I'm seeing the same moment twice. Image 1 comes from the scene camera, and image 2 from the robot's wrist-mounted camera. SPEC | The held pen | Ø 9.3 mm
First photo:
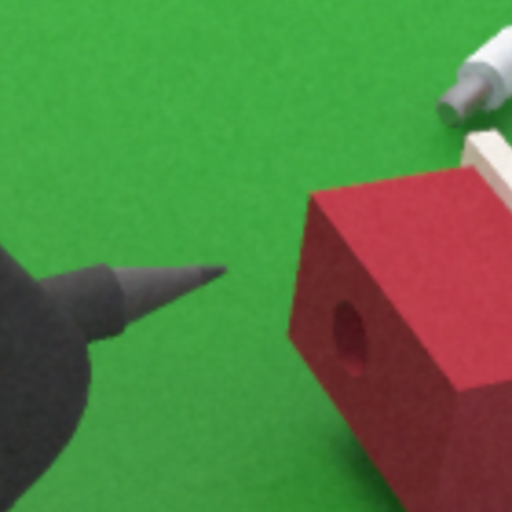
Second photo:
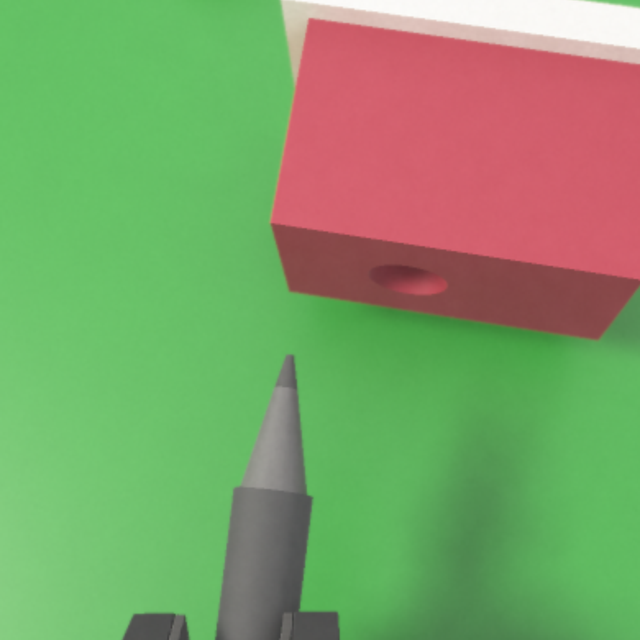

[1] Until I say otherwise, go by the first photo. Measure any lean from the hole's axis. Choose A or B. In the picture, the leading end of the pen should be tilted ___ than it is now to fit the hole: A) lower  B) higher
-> A

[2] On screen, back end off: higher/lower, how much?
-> Lower, 4°

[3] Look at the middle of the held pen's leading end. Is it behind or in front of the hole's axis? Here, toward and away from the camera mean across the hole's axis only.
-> behind

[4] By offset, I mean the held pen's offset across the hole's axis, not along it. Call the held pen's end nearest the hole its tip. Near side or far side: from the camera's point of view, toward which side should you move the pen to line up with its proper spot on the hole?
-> Near side

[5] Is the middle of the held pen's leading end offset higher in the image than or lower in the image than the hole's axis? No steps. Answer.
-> higher

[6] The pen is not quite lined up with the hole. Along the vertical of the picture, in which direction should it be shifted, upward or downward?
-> Downward

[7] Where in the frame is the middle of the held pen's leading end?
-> (226, 268)

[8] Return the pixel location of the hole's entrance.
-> (349, 337)

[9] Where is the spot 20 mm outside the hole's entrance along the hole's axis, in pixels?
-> (206, 366)

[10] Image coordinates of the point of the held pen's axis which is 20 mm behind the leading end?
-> (82, 306)

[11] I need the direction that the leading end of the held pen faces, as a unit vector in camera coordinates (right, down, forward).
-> [0.87, -0.20, 0.45]

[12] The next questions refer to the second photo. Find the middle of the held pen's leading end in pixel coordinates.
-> (290, 355)

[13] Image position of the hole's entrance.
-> (407, 280)

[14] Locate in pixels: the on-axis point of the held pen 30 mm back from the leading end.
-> (259, 611)

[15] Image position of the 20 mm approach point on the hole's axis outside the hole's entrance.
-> (379, 440)

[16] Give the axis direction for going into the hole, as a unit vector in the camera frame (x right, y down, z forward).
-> [0.17, -0.98, 0.08]

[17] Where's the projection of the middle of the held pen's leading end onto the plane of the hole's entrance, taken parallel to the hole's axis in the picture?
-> (309, 250)

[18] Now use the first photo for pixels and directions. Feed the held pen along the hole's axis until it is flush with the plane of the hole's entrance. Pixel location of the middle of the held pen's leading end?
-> (315, 252)

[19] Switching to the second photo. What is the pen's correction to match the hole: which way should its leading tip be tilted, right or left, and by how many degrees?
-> Right, 3 degrees

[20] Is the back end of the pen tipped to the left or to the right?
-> right

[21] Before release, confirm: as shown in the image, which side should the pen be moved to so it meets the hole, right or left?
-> Right
